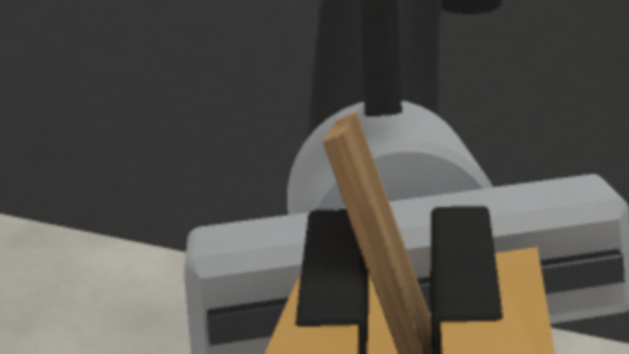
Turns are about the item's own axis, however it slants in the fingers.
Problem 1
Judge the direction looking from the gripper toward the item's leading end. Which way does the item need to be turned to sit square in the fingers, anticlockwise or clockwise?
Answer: Clockwise

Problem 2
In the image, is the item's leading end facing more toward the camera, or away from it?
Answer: Away

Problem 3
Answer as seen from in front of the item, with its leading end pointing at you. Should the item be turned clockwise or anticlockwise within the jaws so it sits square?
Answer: Anticlockwise

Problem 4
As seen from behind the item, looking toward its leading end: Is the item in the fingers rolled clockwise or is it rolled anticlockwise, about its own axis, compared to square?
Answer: Anticlockwise
